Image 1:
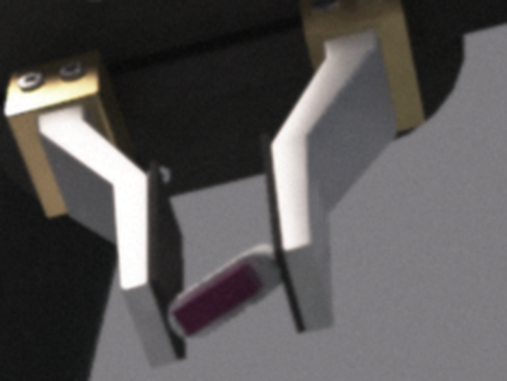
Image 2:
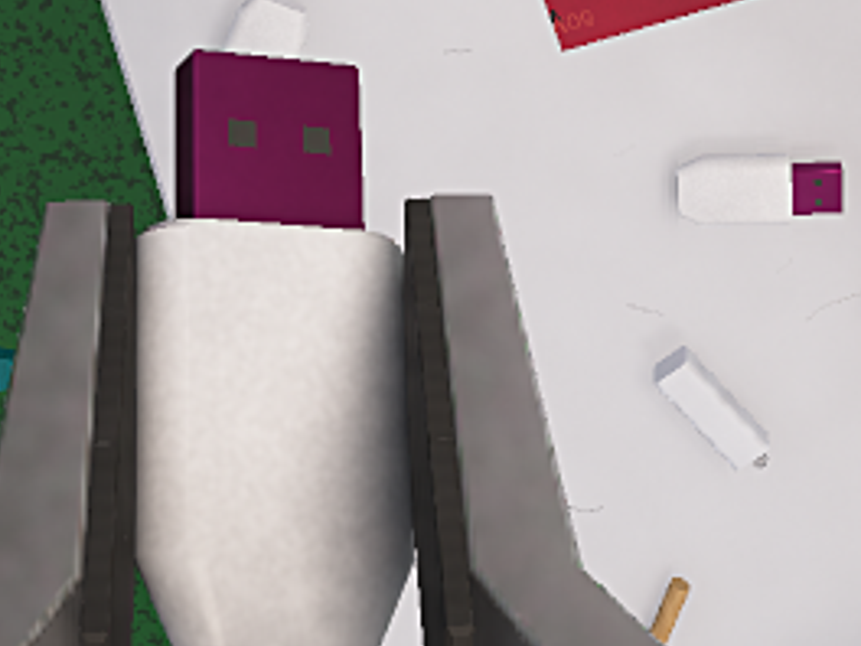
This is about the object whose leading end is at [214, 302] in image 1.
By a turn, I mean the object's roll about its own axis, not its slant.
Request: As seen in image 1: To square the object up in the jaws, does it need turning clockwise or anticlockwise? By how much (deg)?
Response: 20° clockwise
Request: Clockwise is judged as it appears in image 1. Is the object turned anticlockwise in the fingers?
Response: Yes
